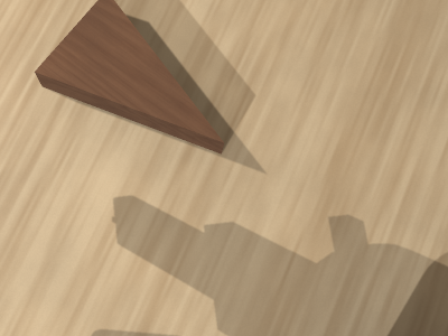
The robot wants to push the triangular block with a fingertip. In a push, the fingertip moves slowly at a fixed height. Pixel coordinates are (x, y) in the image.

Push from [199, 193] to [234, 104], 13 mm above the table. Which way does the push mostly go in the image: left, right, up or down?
up

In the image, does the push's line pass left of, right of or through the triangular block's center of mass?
Right of it

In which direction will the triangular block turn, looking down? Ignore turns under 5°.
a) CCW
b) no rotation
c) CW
a
